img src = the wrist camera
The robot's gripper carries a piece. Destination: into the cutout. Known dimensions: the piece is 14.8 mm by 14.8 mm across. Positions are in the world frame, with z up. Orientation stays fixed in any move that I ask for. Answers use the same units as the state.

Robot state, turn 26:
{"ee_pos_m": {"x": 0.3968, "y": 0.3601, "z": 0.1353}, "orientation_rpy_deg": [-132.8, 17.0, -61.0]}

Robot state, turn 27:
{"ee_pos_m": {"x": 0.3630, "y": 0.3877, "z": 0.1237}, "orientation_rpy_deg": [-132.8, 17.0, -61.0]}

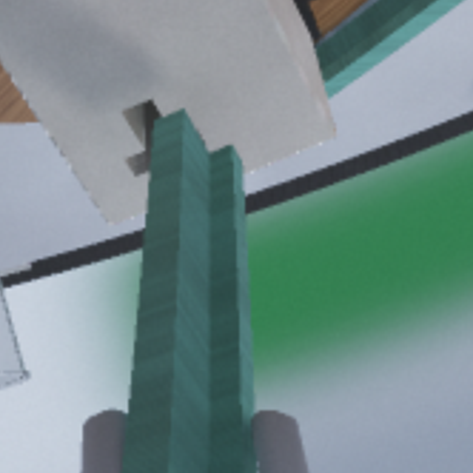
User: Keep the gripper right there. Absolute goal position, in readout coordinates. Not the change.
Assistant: {"x": 0.3630, "y": 0.3877, "z": 0.1237}

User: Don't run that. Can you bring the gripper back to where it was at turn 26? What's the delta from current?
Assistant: {"x": 0.0338, "y": -0.0276, "z": 0.0116}
